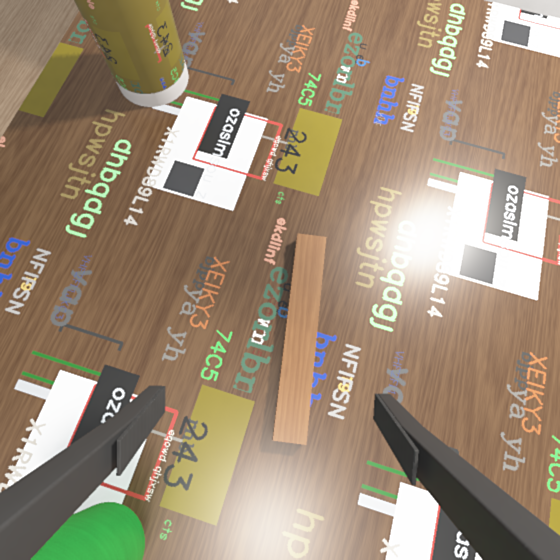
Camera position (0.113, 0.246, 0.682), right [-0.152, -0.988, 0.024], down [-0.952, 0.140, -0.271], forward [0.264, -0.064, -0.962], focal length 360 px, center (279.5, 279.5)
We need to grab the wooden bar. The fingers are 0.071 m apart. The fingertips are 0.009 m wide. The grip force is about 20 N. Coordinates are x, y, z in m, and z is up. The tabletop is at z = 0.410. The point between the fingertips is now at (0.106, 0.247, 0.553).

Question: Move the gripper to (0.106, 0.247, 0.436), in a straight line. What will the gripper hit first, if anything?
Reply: Nothing
